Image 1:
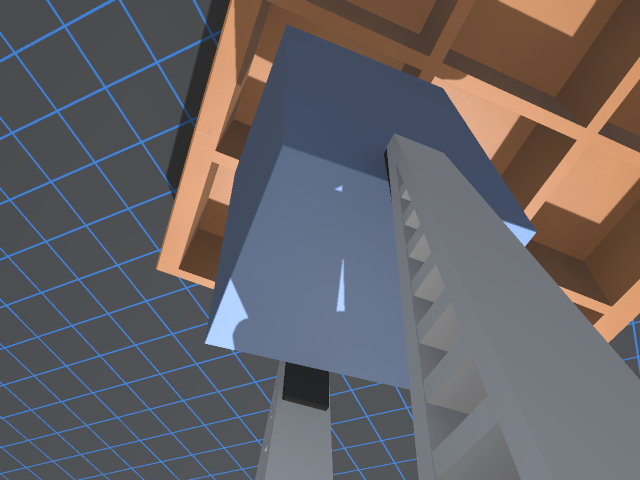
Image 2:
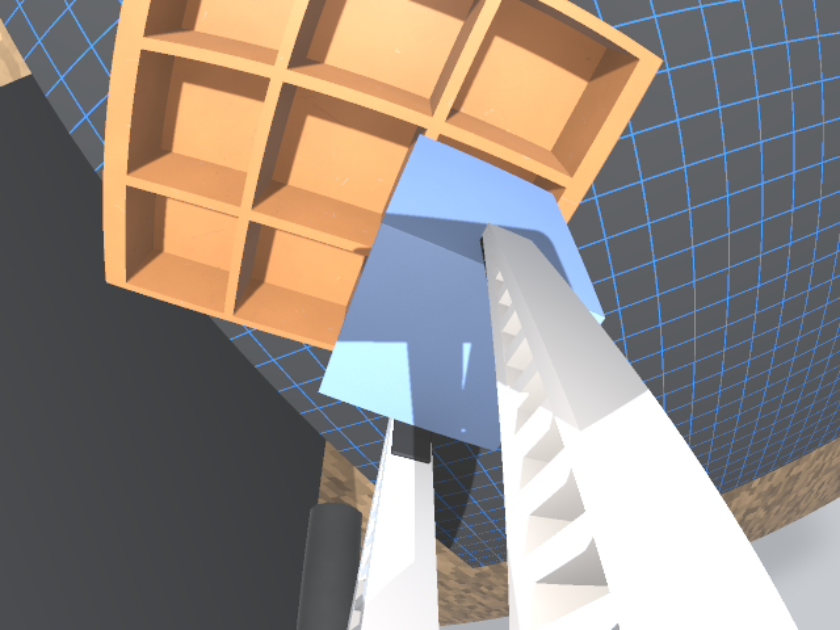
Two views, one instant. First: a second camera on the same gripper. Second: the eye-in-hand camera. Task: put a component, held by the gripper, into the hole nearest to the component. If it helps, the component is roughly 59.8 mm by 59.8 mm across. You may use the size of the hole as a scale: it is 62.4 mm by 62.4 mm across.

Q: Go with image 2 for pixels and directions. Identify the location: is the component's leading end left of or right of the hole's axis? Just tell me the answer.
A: Left
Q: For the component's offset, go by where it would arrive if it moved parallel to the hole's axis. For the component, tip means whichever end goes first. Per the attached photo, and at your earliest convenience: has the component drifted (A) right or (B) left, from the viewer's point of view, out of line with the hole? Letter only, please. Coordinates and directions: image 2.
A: B
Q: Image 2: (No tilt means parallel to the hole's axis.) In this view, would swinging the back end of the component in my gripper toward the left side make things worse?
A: Yes
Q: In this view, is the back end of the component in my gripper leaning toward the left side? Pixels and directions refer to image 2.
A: Yes
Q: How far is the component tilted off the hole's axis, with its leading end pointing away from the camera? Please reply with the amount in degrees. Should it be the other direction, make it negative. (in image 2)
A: +5
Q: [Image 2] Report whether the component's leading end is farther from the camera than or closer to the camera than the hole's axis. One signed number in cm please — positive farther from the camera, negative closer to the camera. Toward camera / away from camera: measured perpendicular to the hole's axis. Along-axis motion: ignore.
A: -0.6
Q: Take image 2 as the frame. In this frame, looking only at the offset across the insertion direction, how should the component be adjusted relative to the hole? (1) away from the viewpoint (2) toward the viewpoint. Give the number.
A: 1
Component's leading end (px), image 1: (334, 132)
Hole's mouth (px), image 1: (312, 113)
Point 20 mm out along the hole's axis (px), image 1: (308, 132)
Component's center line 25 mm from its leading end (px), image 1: (339, 164)
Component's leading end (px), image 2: (458, 223)
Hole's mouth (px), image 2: (475, 219)
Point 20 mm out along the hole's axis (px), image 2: (481, 241)
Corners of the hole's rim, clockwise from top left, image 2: (439, 133), (566, 187), (504, 291), (387, 252)
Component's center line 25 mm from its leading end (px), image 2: (456, 250)
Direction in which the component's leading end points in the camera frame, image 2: [0.09, -0.59, 0.80]
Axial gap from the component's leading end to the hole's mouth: 1.1 cm
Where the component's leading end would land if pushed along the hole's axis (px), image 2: (456, 212)
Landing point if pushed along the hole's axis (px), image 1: (335, 122)
